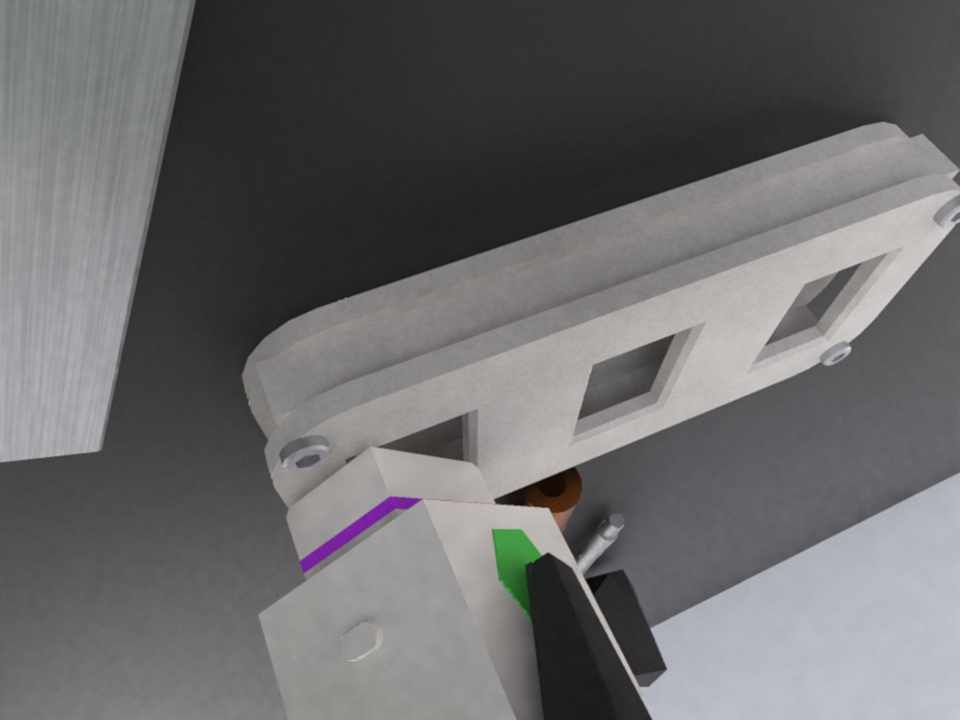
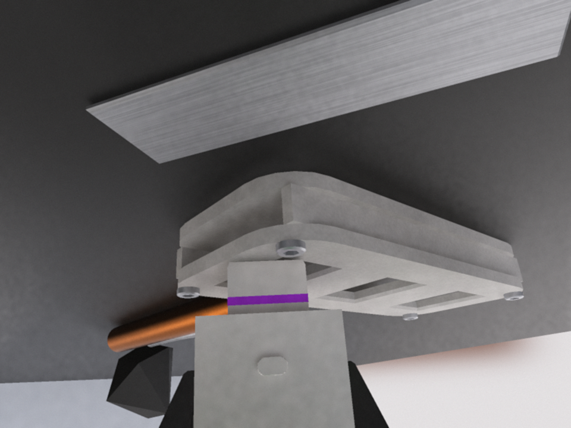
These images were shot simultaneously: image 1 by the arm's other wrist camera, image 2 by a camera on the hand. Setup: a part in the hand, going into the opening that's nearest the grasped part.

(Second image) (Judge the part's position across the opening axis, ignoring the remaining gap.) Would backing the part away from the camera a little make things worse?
No
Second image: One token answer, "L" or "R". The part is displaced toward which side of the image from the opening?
L
